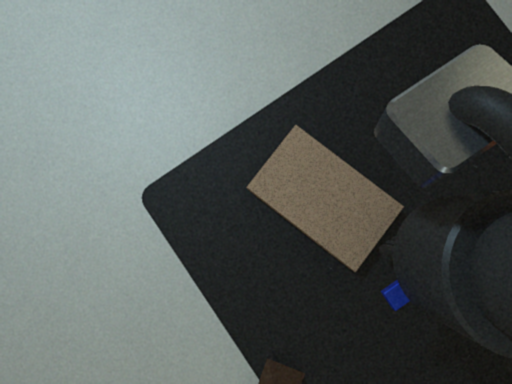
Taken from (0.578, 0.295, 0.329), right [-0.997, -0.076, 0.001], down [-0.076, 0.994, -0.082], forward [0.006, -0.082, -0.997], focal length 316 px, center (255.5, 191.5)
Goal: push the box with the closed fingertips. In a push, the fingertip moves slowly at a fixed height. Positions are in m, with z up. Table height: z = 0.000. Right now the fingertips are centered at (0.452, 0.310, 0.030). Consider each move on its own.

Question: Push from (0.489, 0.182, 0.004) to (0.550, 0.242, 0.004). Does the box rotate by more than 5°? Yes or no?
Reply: Yes

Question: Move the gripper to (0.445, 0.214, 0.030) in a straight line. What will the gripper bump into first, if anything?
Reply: Nothing

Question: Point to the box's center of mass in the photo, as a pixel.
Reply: (322, 197)

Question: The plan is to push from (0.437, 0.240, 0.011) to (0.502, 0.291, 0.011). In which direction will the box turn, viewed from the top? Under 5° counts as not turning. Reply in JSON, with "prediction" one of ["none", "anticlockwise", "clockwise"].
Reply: {"prediction": "clockwise"}

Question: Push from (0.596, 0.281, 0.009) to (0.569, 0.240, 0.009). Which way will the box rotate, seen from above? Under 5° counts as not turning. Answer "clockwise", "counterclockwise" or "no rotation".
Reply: clockwise

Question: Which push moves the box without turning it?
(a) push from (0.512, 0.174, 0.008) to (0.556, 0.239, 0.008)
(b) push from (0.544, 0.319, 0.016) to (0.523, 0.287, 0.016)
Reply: (b)

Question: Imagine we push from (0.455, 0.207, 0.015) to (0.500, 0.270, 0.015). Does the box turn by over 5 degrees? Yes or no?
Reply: Yes

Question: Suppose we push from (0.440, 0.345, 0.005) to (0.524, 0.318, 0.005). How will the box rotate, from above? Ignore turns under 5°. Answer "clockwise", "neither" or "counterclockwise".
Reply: clockwise

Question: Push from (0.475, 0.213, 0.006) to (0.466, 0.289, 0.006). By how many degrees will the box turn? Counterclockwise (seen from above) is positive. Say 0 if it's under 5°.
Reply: -28

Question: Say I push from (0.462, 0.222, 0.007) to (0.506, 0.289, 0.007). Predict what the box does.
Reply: It slides, and turns clockwise by about 30° (seen from above).

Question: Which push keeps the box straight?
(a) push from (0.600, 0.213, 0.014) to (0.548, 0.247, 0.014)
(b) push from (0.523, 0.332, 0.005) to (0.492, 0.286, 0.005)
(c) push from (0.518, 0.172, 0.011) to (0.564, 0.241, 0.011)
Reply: (a)

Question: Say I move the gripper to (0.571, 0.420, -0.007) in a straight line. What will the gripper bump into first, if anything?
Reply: The box

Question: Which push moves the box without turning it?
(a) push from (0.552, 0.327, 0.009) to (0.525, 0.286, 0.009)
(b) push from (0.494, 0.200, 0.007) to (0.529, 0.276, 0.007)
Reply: (a)
